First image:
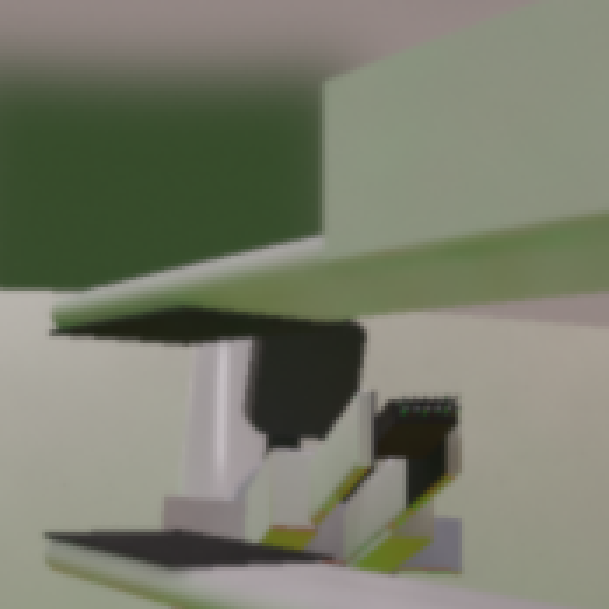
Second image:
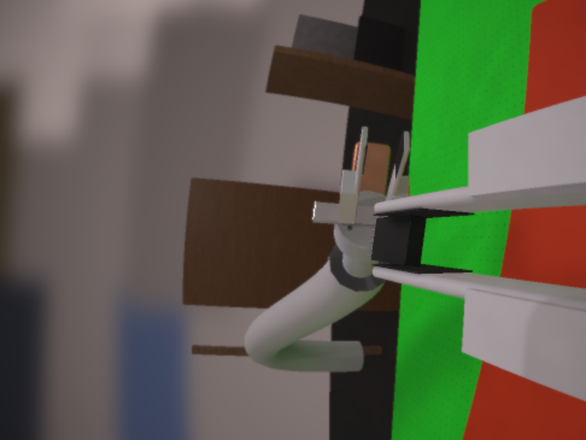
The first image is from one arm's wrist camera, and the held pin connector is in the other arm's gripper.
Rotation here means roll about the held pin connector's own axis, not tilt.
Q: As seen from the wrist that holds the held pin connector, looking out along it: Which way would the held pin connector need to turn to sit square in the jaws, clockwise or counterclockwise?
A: counterclockwise
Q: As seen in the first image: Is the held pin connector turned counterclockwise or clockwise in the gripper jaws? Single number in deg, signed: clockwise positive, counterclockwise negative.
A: -7
